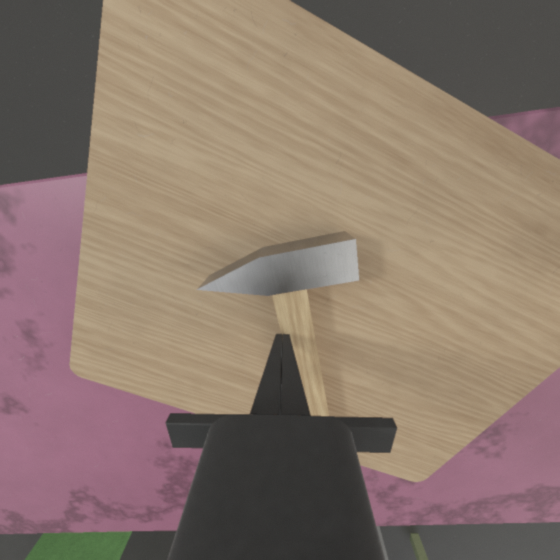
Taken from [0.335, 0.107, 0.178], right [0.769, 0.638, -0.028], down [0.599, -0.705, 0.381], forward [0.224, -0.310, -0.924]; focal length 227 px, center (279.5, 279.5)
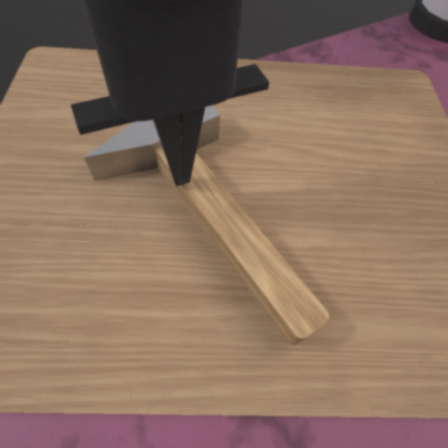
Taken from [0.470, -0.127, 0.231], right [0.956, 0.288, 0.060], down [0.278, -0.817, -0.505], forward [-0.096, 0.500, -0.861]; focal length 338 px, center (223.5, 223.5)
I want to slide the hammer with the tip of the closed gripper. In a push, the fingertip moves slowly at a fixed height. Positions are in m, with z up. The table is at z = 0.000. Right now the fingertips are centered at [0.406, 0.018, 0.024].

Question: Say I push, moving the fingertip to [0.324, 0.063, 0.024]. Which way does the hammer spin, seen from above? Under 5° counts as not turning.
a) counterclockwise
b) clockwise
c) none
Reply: b
